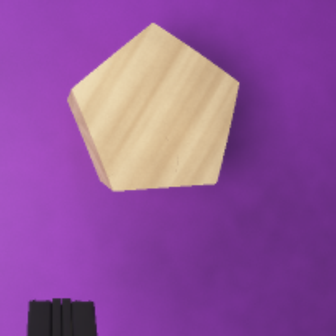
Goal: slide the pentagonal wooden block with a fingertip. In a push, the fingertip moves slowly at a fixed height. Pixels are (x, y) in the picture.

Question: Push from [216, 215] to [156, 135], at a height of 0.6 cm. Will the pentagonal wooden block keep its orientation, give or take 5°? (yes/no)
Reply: yes

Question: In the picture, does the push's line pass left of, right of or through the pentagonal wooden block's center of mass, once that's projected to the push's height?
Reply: Through it

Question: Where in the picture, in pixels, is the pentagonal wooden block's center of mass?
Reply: [148, 115]

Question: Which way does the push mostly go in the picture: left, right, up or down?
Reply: up
